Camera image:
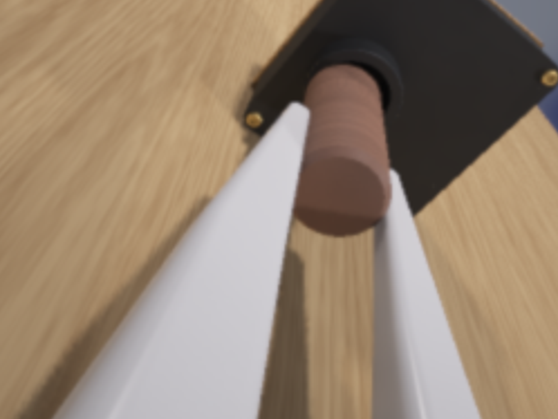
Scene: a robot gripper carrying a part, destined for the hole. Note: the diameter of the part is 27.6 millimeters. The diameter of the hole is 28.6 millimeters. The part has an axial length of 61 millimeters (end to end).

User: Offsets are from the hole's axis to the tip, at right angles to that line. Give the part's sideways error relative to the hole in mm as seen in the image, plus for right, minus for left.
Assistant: -3.8 mm
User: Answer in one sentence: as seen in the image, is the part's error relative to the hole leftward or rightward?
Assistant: Its error is leftward.
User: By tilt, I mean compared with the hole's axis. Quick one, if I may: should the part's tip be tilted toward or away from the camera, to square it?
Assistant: Toward
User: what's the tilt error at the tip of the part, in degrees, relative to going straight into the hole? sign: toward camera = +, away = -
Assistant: -3°
